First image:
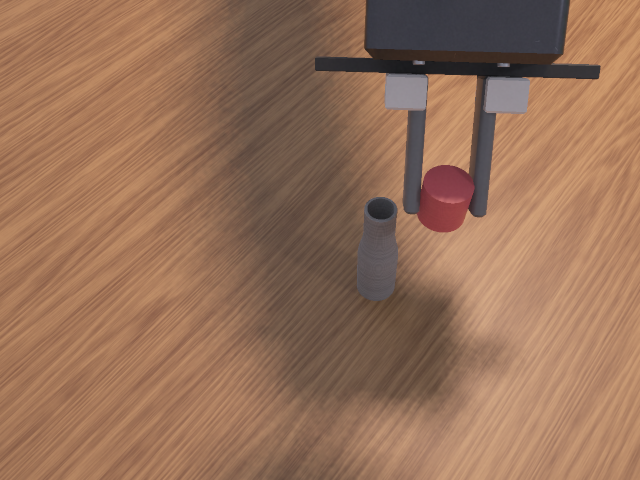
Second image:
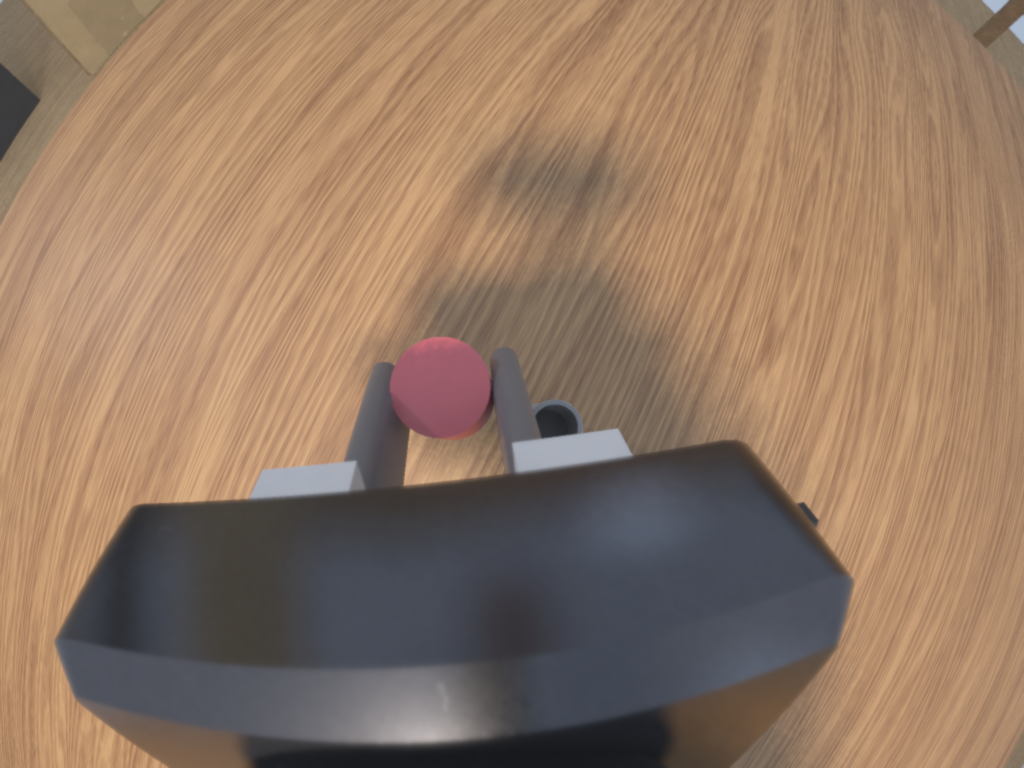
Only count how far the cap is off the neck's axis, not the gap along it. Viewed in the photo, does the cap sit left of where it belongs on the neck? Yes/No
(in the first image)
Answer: No
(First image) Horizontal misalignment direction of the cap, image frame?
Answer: right
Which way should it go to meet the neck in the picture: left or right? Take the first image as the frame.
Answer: Left
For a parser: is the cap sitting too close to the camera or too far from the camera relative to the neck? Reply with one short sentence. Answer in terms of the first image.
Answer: It is too close to the camera.
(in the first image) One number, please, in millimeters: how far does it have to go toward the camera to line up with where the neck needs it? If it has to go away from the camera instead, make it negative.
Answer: -8.2 mm
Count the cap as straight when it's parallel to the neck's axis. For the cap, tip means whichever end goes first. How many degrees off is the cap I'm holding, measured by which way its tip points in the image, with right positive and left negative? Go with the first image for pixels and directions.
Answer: -3°
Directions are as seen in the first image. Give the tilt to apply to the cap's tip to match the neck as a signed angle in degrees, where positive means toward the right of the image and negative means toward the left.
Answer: +3°
